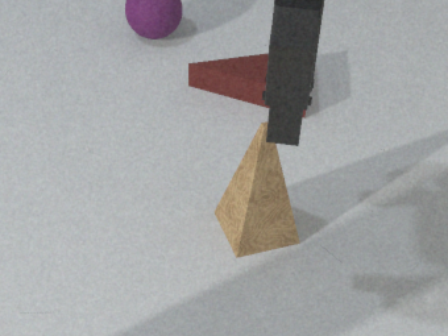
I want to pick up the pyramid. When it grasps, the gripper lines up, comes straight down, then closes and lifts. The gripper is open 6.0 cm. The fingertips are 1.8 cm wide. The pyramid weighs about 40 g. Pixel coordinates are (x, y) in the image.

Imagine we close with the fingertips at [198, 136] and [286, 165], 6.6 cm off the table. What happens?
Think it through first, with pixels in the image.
Way in: clear.
The fingers overlap it by 2.2 cm from their tips.
Width at the pads: 2.0 cm
Once gripped, the pads press on it about 20° from head-on.
Weight: about 40 g
Center of mass: [258, 201], 0.2 cm horizontally from the middle of where it's gripped
The pads can hold that.
Answer: It's held firmly, and lifts cleanly.
